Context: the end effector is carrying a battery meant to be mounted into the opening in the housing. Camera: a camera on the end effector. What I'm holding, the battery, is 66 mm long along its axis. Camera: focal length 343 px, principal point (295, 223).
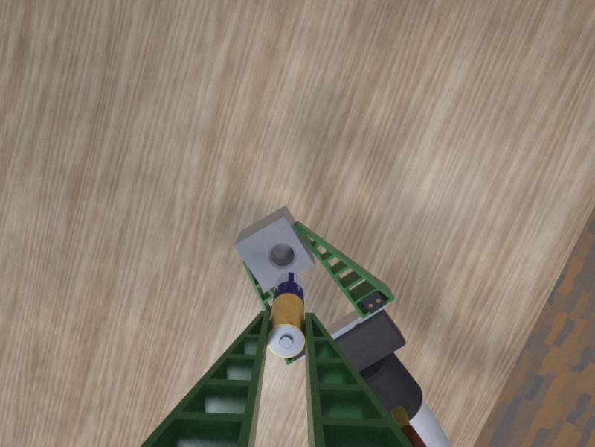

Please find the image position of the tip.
(289, 285)
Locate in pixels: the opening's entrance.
(282, 256)
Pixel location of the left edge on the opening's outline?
(270, 255)
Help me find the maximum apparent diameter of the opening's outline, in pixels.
24 px
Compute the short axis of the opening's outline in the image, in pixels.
22 px
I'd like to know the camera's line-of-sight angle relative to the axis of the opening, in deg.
22°
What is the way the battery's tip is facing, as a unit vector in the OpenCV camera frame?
[0.01, -0.23, 0.97]
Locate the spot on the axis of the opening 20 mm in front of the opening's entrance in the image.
(281, 265)
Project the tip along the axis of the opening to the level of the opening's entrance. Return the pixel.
(291, 249)
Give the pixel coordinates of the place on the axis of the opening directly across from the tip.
(278, 293)
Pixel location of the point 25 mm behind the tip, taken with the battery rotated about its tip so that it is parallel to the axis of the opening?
(288, 304)
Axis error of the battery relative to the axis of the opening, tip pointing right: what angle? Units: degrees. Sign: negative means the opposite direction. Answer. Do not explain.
1
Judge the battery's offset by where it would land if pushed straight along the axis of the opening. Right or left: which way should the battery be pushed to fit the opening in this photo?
It should be pushed to the left.
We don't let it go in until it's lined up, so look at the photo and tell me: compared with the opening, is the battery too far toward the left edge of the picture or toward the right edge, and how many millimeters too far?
Toward the right edge, 7.0 mm
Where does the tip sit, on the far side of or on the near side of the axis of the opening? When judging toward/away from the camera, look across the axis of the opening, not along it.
near side
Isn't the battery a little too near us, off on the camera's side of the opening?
Yes
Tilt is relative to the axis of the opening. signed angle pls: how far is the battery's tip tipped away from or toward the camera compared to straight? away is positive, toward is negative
+3°
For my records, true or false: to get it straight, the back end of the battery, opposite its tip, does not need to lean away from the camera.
False
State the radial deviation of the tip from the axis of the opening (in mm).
9.8 mm
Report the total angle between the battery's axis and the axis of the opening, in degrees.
3°
